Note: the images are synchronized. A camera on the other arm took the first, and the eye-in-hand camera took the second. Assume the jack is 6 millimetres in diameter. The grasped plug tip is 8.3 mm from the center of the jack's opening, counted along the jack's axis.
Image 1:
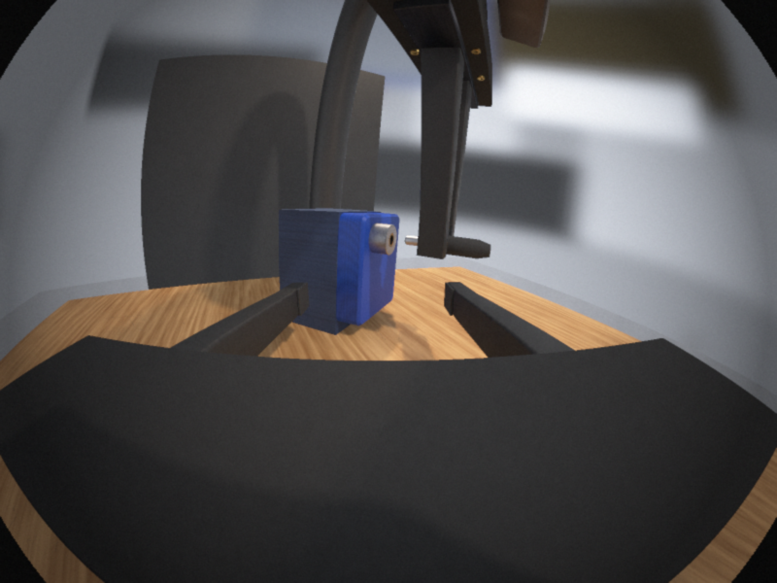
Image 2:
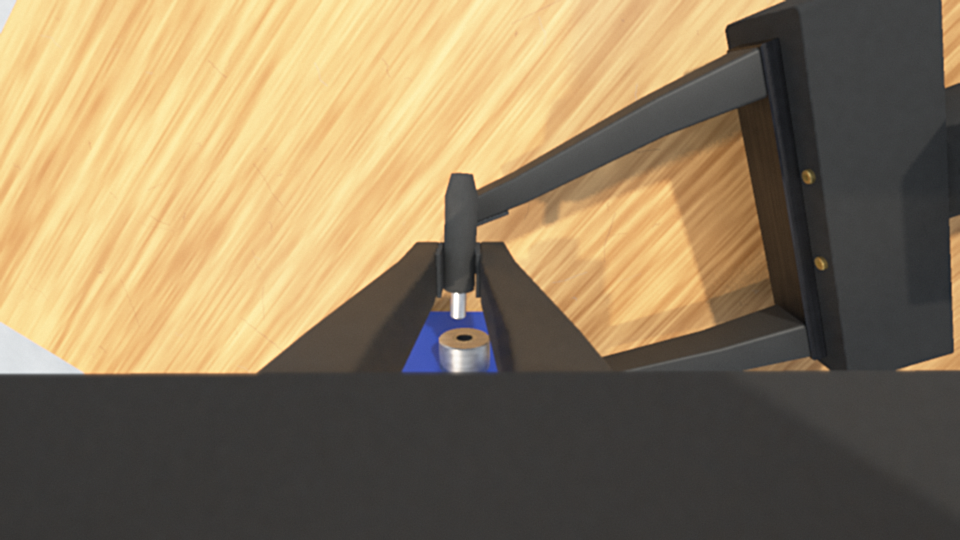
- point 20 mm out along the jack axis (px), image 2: (463, 285)
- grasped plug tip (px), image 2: (458, 317)
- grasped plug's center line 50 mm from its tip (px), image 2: (462, 174)
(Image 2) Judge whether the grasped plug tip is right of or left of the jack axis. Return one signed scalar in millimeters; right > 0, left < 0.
-2.2
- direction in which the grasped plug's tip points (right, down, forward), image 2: [-0.04, 0.95, 0.30]
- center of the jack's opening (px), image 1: (391, 239)
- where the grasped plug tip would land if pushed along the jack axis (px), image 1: (392, 238)
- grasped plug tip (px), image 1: (405, 240)
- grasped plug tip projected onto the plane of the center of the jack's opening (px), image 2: (458, 338)
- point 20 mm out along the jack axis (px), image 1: (423, 244)
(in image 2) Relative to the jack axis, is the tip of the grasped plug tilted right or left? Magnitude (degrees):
left, 2.3 deg
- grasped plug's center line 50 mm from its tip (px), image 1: (490, 251)
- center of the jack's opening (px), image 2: (464, 337)
